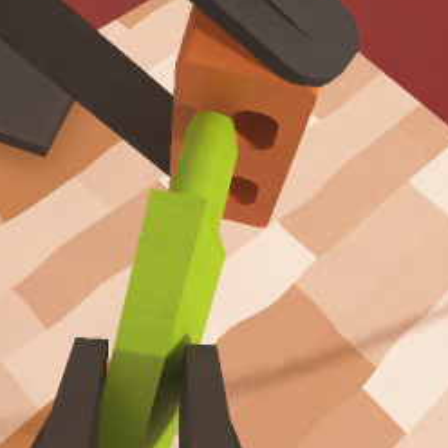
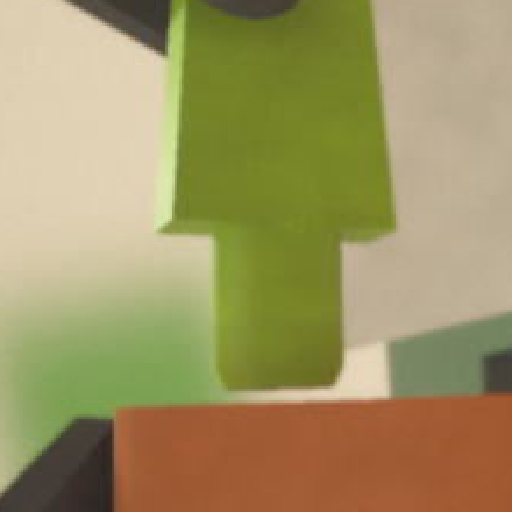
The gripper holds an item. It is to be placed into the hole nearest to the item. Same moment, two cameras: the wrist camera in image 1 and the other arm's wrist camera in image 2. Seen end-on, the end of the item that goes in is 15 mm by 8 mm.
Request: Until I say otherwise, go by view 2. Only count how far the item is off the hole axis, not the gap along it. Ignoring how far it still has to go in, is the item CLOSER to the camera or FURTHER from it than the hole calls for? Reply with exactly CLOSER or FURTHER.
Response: CLOSER
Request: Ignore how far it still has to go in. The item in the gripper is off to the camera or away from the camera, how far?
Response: To the camera, 6.5 mm.
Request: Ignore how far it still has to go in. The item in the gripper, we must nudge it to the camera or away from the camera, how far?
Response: Away from the camera, 6.5 mm.
